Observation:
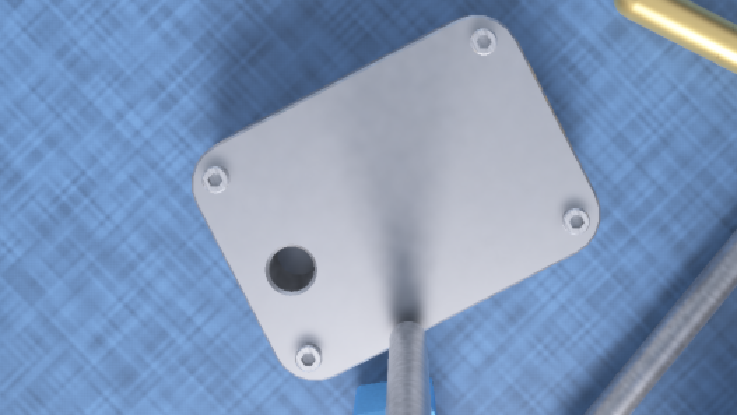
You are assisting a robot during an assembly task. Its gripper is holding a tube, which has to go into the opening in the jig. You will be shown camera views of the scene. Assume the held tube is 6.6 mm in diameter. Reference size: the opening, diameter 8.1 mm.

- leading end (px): [408, 339]
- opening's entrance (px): [291, 269]
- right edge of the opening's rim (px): [313, 274]
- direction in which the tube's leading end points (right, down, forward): [0.00, -0.02, 1.00]
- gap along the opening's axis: 2.6 mm
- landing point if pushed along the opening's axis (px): [408, 334]

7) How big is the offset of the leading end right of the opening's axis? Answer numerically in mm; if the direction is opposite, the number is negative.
22.7

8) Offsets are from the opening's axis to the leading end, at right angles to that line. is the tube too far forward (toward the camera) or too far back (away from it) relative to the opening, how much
too far back, 7.1 mm

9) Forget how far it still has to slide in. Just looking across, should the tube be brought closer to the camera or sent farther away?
closer
